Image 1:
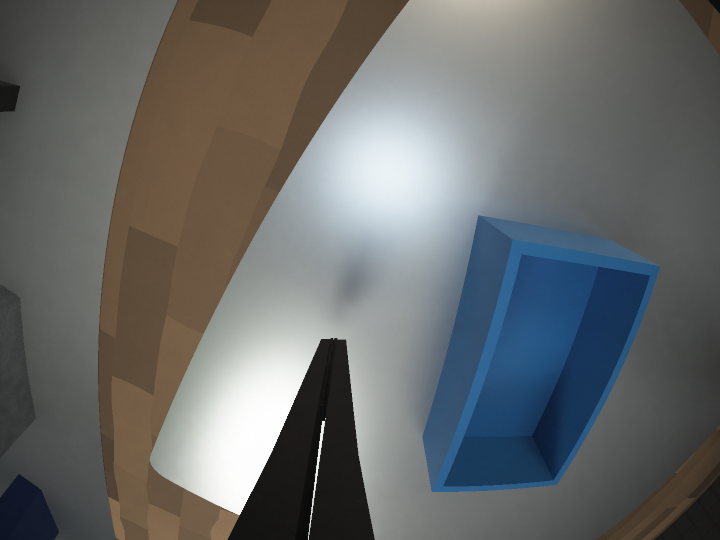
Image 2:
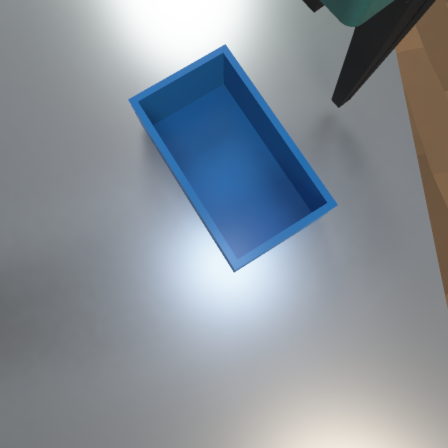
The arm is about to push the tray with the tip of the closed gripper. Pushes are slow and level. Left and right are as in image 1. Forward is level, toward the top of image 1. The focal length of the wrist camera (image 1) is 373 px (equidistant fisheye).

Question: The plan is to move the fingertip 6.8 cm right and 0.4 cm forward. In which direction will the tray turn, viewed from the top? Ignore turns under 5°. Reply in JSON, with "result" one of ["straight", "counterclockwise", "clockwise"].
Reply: {"result": "clockwise"}

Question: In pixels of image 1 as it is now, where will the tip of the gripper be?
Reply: (508, 333)

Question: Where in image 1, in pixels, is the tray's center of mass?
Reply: (526, 364)

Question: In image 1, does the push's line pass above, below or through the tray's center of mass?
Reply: Above it
